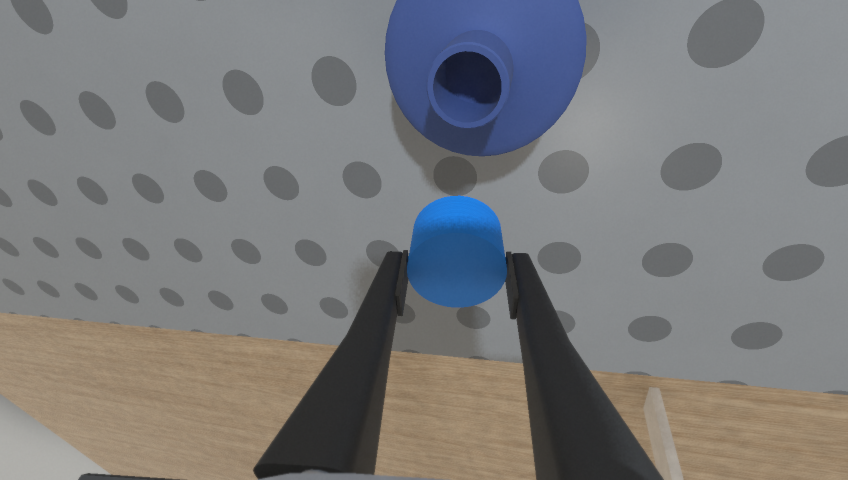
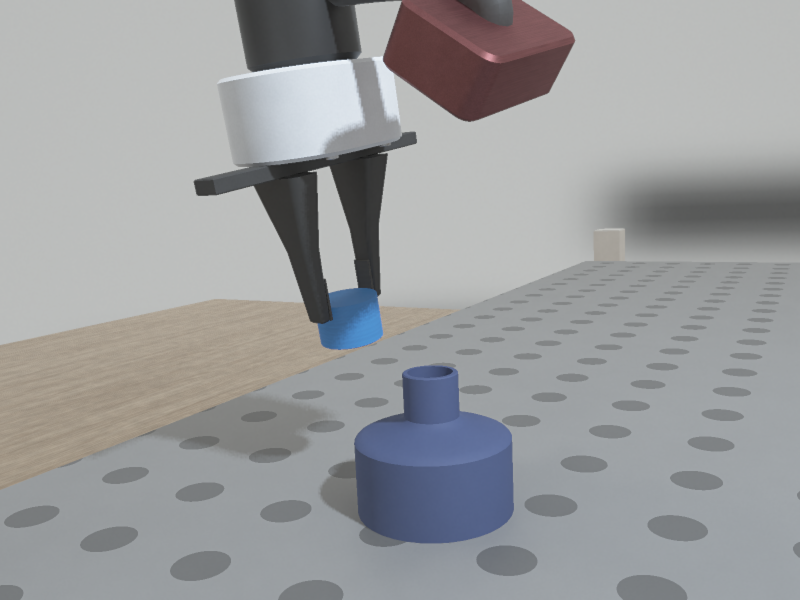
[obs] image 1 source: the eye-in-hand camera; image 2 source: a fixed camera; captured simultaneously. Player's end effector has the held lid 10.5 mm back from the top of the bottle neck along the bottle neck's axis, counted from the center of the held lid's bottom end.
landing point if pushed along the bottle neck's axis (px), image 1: (461, 215)
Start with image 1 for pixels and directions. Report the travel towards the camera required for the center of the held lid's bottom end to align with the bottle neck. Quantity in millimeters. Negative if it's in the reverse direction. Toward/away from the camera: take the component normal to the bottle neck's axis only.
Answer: 41
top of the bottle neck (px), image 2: (430, 371)
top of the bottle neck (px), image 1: (466, 88)
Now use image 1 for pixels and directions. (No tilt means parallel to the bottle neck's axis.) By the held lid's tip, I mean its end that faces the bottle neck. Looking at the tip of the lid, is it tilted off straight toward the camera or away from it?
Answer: Away
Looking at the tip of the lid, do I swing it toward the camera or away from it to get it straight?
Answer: Toward
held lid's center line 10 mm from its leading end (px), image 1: (456, 252)
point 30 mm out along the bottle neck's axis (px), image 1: (446, 128)
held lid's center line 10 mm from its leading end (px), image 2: (348, 317)
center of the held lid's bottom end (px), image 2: (352, 338)
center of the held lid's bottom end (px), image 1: (456, 233)
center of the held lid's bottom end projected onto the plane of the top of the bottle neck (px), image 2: (353, 361)
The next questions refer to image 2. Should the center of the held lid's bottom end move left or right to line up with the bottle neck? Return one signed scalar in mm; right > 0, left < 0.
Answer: 33
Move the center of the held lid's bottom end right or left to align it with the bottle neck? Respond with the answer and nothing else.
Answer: right
